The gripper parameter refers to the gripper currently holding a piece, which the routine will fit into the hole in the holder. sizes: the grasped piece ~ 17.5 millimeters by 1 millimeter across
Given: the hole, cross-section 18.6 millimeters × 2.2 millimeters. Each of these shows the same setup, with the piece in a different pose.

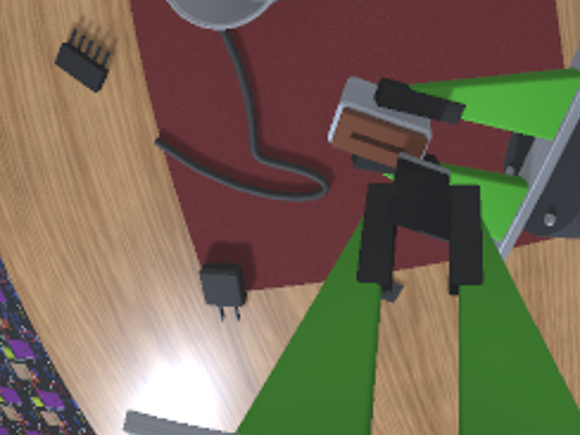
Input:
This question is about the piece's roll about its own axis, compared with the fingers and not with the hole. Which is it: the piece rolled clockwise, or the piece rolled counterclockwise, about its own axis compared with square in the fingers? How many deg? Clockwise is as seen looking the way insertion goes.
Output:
21 deg clockwise
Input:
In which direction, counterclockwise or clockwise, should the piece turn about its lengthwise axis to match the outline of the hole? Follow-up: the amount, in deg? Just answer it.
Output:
0 deg
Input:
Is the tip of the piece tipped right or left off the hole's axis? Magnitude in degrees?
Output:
5 deg right

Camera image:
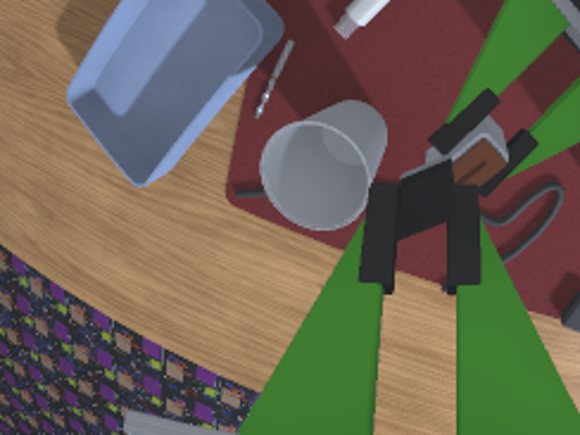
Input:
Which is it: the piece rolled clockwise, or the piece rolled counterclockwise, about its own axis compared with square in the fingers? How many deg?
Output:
24 deg counterclockwise
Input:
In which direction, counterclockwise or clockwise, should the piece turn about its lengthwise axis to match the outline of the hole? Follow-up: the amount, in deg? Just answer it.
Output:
18 deg counterclockwise
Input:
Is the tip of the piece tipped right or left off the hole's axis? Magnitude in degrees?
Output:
3 deg left

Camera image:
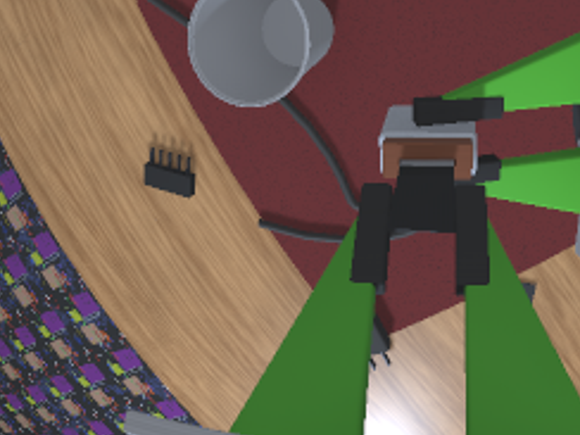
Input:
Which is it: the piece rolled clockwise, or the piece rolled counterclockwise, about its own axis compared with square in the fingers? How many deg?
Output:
0 deg
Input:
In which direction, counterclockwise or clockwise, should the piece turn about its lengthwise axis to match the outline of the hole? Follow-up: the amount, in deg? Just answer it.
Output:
0 deg
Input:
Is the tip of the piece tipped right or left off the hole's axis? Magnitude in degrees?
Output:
0 deg

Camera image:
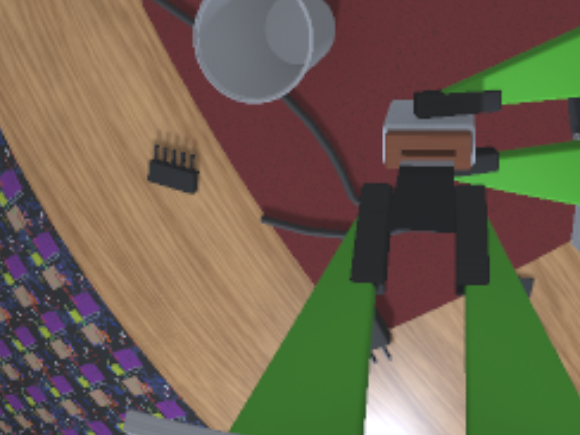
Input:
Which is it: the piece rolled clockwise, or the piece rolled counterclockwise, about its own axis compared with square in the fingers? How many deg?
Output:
0 deg
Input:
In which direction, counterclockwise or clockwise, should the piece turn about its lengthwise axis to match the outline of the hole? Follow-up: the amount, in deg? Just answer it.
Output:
0 deg
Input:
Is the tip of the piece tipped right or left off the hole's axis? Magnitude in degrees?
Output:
0 deg

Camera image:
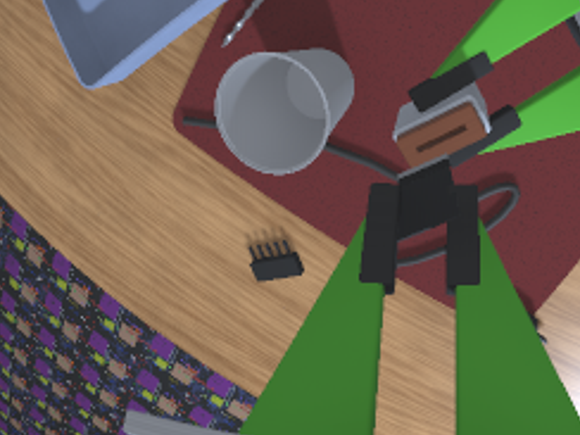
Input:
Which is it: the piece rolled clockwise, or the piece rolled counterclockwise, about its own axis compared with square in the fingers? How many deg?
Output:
24 deg counterclockwise
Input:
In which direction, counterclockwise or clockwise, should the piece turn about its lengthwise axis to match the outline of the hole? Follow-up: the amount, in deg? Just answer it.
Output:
3 deg counterclockwise
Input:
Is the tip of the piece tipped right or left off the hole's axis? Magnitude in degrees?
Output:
4 deg left

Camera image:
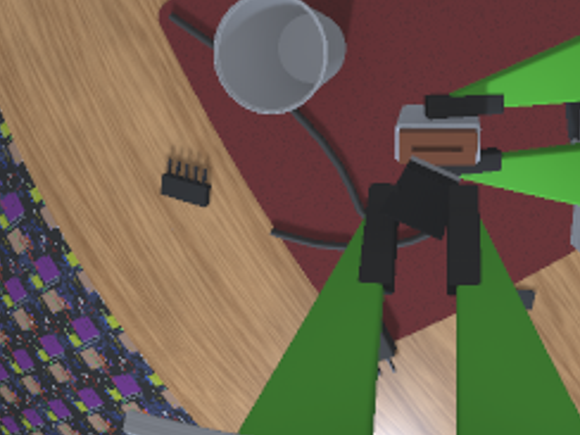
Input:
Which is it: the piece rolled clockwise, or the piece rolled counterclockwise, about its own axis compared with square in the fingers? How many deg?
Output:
23 deg clockwise
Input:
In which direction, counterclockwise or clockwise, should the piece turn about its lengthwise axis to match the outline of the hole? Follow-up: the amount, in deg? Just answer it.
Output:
23 deg counterclockwise
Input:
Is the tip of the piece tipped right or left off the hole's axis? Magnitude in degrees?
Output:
7 deg right

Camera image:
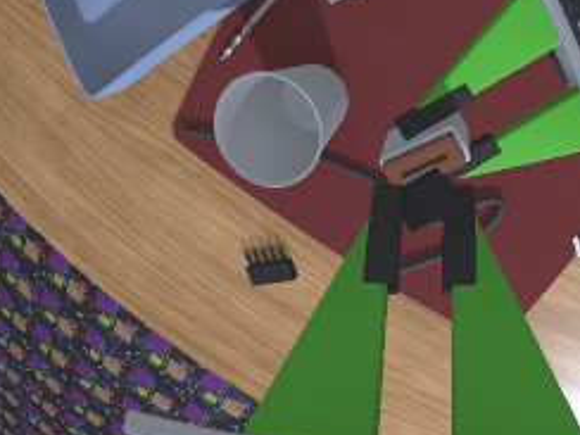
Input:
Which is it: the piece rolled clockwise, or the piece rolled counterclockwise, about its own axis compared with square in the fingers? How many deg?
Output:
29 deg counterclockwise
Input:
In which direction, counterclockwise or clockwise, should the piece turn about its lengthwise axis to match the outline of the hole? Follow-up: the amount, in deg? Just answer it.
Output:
0 deg
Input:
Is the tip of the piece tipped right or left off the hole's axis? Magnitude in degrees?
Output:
13 deg left
